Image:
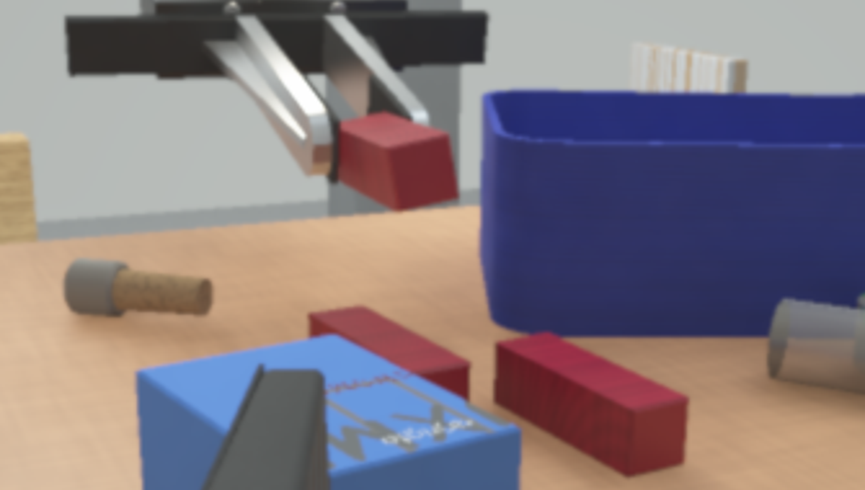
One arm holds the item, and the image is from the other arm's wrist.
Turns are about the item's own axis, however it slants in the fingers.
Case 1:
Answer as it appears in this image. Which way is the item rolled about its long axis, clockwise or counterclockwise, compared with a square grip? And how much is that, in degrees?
counterclockwise, 9 deg
